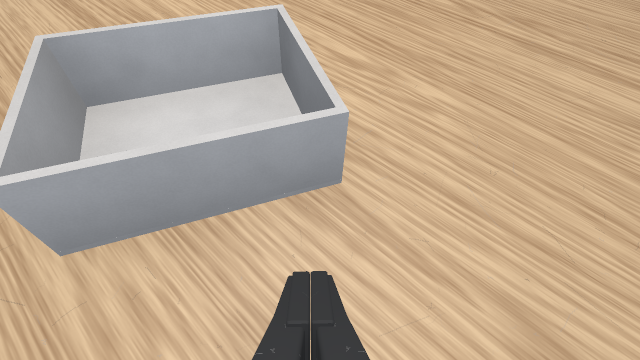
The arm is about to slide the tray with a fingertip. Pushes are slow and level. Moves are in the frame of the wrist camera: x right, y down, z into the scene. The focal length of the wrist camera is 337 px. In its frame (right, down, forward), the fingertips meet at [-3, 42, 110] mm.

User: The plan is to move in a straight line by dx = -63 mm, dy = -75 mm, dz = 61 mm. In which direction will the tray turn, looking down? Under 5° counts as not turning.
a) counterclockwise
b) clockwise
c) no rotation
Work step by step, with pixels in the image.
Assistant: The push goes from [310, 309] to [189, 114].
In the image, it goes mostly up.
The center of mass is at [192, 119].
The push's line passes through the center of mass.
Pushing up, through the center of mass, slides it with almost no turn.
Answer: c

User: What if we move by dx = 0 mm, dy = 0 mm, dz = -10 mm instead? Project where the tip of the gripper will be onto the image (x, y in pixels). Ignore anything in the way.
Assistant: [309, 322]
